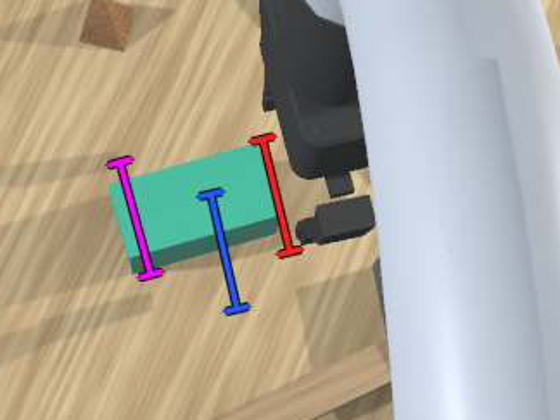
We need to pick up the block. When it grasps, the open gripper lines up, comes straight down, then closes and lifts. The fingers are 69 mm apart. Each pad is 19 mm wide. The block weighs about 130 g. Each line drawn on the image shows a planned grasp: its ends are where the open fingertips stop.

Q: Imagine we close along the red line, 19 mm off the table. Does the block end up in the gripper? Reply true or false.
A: true
